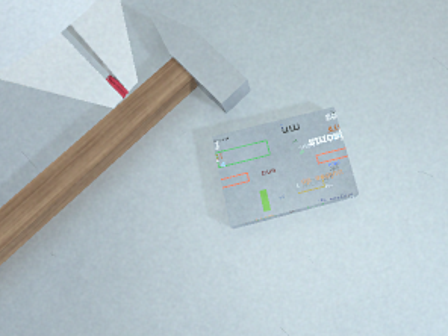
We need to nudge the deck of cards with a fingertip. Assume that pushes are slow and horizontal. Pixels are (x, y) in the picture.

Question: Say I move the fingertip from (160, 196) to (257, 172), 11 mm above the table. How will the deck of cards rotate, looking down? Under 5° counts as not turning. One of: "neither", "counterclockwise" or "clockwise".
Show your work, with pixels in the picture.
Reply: In the picture, it goes mostly right.
The center of mass is at (284, 166).
The push's line passes through the center of mass.
Pushing right, through the center of mass, slides it with almost no turn.
Answer: neither
